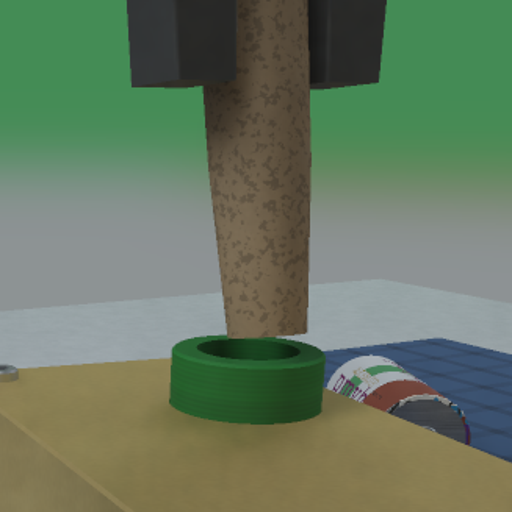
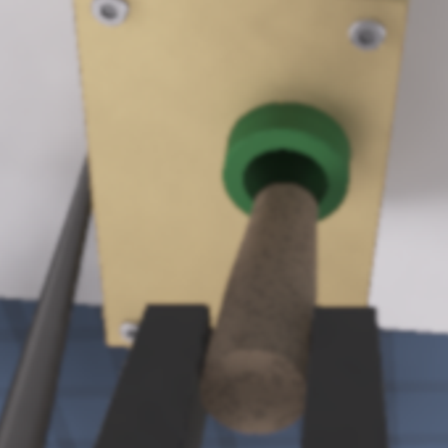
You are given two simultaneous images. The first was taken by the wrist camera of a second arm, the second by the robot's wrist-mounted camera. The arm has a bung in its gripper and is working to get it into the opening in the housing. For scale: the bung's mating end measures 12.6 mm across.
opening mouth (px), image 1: [248, 349]
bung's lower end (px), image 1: [267, 335]
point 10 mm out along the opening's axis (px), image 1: [253, 273]
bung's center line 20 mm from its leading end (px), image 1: [259, 176]
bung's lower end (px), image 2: [285, 211]
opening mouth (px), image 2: [285, 182]
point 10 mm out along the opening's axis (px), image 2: [280, 225]
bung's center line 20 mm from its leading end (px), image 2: [272, 285]
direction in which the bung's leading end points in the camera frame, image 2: [0.01, -0.55, 0.83]
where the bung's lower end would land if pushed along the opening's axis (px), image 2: [287, 201]
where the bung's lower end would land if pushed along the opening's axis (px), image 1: [265, 354]
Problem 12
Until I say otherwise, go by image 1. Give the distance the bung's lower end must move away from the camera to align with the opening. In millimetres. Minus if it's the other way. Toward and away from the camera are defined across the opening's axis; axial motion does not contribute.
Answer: 3.0
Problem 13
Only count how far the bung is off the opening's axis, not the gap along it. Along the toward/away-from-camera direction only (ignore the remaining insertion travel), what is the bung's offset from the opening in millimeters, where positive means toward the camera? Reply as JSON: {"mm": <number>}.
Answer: {"mm": 3.0}
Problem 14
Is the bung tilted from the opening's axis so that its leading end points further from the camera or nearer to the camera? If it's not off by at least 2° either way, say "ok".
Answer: nearer
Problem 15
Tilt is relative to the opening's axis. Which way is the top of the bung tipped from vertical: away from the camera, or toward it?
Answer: away
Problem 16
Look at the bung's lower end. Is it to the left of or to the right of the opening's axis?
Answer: right
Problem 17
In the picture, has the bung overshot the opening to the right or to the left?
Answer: It has overshot to the right.
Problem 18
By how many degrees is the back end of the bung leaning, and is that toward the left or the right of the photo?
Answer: 6.3°, toward the left.
